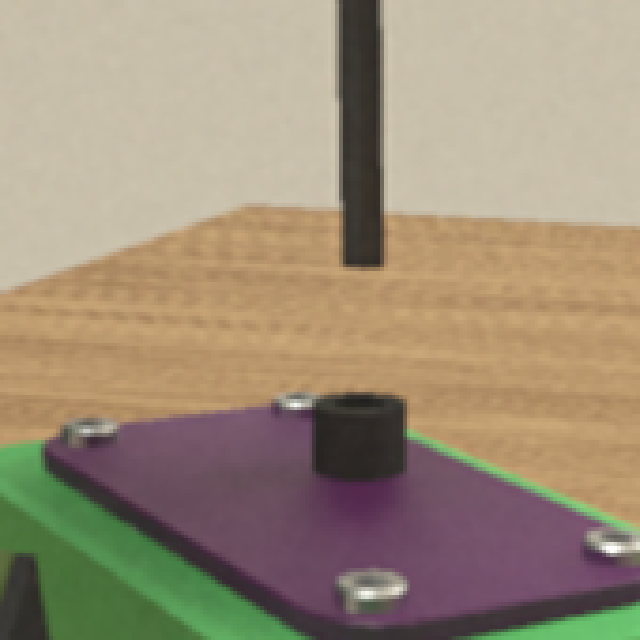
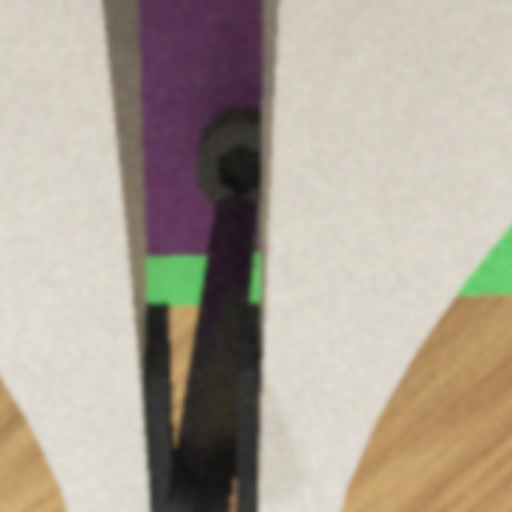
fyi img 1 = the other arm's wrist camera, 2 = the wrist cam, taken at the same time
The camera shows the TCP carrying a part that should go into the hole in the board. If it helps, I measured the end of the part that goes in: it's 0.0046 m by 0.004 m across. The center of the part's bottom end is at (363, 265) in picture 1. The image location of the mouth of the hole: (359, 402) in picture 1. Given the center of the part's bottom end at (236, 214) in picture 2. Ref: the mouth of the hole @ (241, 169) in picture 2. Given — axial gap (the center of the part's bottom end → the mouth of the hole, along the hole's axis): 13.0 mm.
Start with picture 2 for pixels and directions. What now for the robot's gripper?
Turn the part 3° anticlockwise, as seen from its back end. Then slide it straight in.
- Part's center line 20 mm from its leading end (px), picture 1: (360, 40)
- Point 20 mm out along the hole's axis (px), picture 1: (357, 188)
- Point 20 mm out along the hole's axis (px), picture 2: (238, 234)
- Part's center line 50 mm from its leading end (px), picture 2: (210, 422)
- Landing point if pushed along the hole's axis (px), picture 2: (238, 174)
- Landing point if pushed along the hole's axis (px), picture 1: (364, 402)
